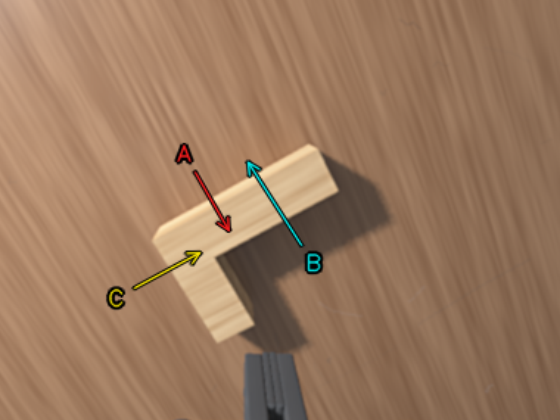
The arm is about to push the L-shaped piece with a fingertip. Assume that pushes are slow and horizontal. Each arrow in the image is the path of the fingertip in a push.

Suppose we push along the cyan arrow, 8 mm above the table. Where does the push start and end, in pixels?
From (301, 245) to (248, 162)

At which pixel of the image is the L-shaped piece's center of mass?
(234, 237)

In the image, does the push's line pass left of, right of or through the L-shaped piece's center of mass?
Right of it

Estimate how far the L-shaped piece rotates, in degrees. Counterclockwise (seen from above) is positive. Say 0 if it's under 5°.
38
